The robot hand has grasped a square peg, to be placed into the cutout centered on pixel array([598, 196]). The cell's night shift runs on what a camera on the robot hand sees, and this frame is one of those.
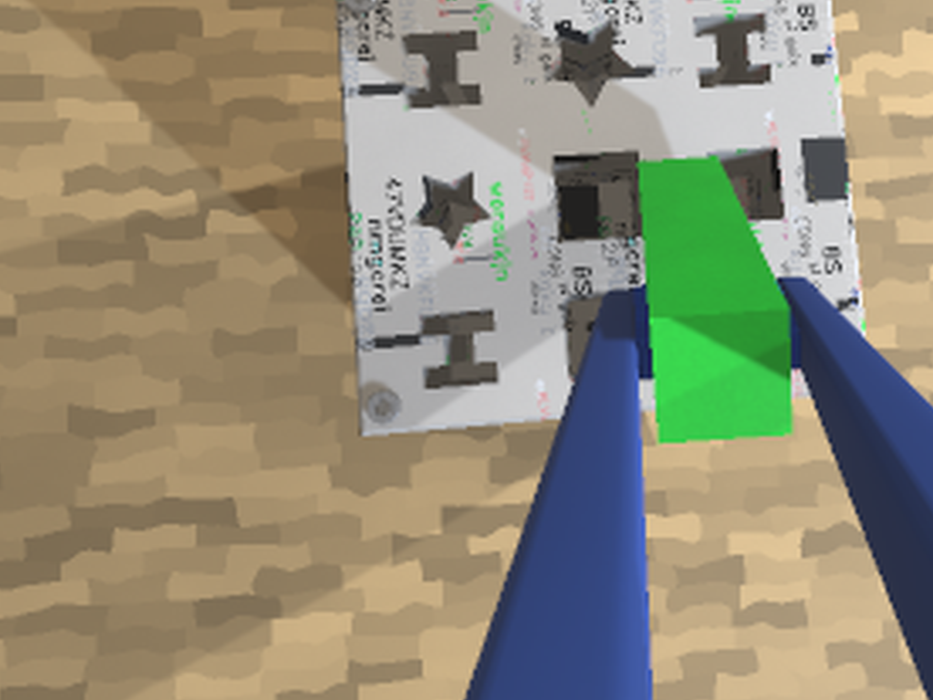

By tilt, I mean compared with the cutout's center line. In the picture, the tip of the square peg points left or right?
right
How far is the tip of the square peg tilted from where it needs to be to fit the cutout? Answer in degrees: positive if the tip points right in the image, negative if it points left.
+2.0°
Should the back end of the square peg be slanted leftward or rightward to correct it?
It should be slanted rightward.
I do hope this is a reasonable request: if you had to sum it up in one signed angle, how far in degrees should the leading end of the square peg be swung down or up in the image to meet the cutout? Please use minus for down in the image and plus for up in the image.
-22.2°
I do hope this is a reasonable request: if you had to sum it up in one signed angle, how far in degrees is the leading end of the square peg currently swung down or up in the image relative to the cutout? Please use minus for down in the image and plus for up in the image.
+22.2°
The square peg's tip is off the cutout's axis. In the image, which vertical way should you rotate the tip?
Down
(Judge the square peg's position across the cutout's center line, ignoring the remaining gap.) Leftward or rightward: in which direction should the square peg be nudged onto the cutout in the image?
Leftward
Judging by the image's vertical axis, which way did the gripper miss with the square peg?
Down
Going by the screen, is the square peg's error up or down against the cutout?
The error is down on the screen.
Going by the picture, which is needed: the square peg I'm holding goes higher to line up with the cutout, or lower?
higher
